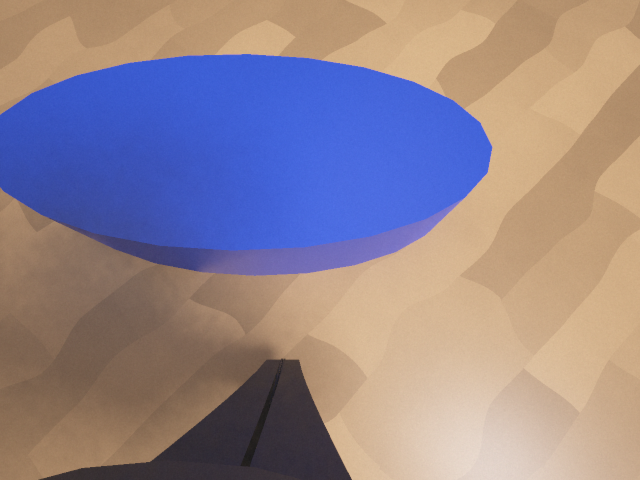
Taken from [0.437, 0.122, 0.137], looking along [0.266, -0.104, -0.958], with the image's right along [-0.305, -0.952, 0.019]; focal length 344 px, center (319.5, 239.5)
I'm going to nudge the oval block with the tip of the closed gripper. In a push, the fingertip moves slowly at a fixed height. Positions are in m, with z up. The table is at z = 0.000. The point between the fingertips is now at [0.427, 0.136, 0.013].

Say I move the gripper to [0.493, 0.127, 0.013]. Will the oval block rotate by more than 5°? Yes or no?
No

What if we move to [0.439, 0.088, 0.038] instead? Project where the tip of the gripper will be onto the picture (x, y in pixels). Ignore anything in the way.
[427, 299]

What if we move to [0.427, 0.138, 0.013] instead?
[278, 385]

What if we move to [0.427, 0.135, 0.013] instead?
[285, 383]
